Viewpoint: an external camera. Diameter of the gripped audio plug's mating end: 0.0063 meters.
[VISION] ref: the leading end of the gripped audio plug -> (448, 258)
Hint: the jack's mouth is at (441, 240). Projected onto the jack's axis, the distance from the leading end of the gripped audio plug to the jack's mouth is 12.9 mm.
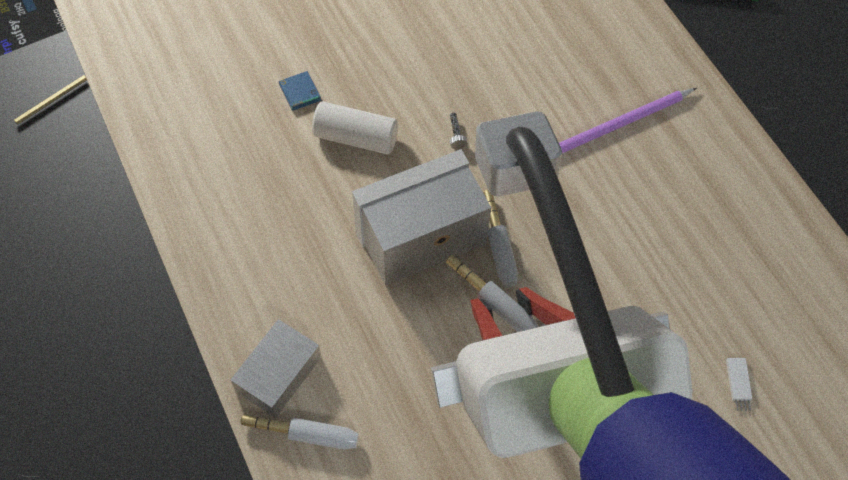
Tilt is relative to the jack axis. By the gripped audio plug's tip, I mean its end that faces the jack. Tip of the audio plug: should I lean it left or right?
Right.
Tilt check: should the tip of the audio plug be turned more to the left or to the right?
right
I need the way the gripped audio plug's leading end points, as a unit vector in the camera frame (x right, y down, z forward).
[-0.71, -0.62, 0.33]
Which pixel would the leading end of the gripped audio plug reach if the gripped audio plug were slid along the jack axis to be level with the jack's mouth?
(439, 241)
